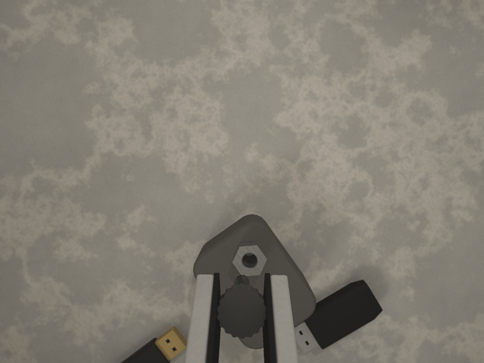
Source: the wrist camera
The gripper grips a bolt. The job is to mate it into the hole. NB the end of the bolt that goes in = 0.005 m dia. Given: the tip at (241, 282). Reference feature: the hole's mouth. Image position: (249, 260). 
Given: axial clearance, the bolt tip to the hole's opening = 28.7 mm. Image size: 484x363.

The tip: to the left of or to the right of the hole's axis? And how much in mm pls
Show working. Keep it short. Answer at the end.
Tip at (241, 282), hole at (249, 260)
Gap along the axis ≈ 28.7 mm
Pushed straight in, it lands at (242, 257)
Its miss has a component of 7.3 px to the left
Scale that way ≈ 2.39 px/mm
Offset = 7.3 / 2.39 = 3.1 mm
=> left, 3.1 mm
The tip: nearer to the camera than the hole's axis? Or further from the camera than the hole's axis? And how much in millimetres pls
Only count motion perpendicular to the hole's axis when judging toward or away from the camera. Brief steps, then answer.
Tip at (241, 282), hole at (249, 260)
Gap along the axis ≈ 28.7 mm
Pushed straight in, it lands at (242, 257)
Its miss has a component of 3.2 px nearer to the camera
Scale that way ≈ 2.36 px/mm
Offset = 3.2 / 2.36 = 1.4 mm
=> nearer, 1.4 mm
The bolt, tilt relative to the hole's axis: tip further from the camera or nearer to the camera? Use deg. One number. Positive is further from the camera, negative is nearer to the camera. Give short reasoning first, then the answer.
Tip at (241, 282)
30 mm back along its center line: (241, 310)
If it were straight, that would be at (241, 325)
The difference has a component of 14.3 px nearer to the camera
At about 4.02 px/mm, that's 14.3 / 4.02 = 3.6 mm
Its rear end leans asin(3.6 / 30) = 7° that way, so its tip points further from the camera
=> +7
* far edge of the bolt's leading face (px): (242, 289)
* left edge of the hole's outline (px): (242, 261)
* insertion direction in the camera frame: [0.01, -0.05, 1.00]
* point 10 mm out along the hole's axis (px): (250, 268)
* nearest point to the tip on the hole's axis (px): (251, 285)
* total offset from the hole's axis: 3.3 mm
